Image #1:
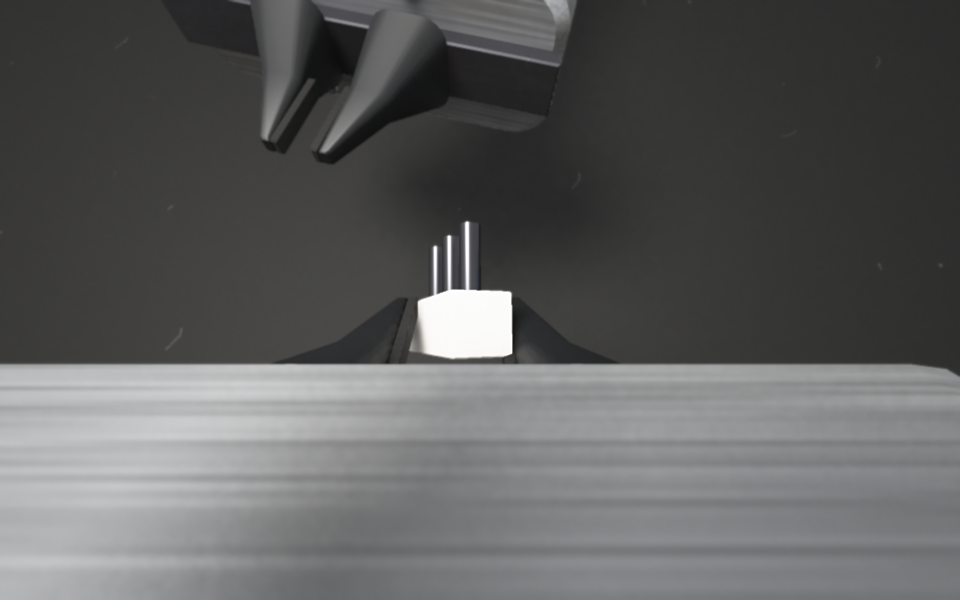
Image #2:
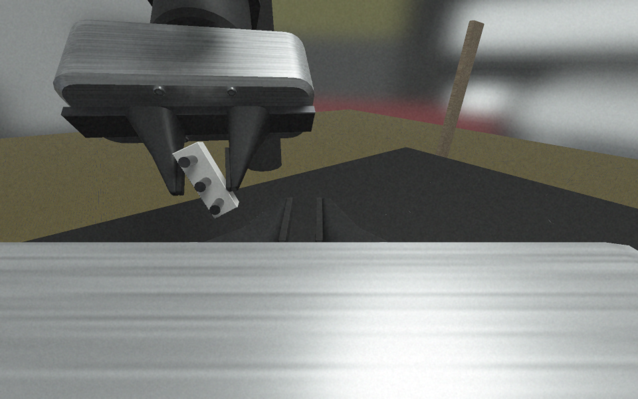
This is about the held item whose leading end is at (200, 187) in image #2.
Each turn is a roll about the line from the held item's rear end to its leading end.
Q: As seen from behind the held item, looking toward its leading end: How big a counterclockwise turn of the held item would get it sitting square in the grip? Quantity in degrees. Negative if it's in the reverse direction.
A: 23

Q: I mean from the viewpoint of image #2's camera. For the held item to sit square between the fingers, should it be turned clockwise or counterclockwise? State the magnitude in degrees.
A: 23° clockwise

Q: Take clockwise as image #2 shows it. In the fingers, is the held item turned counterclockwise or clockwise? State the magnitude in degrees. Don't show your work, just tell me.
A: 23° counterclockwise

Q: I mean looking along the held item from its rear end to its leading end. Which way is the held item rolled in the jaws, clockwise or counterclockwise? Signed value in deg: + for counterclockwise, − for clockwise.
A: -23

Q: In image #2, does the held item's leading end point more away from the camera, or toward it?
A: toward
